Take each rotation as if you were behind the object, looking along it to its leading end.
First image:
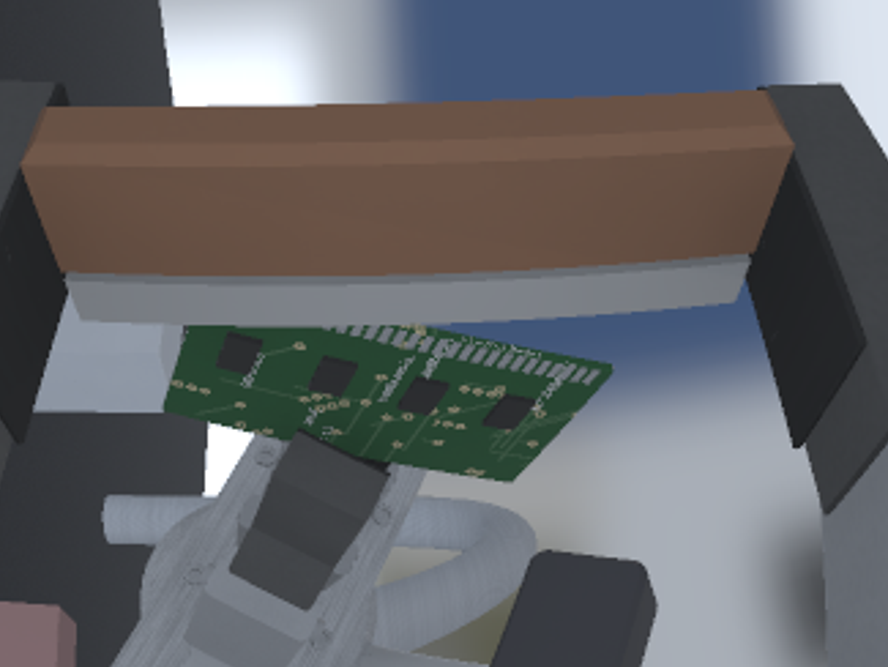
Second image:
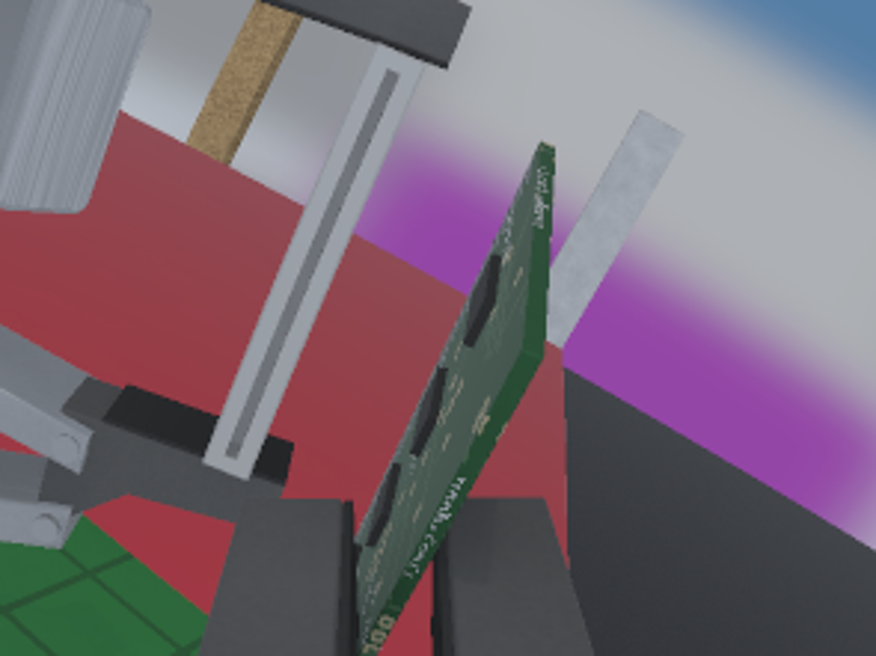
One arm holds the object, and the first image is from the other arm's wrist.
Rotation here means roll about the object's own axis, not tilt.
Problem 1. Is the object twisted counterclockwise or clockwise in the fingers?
Clockwise
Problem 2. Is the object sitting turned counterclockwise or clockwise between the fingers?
Clockwise
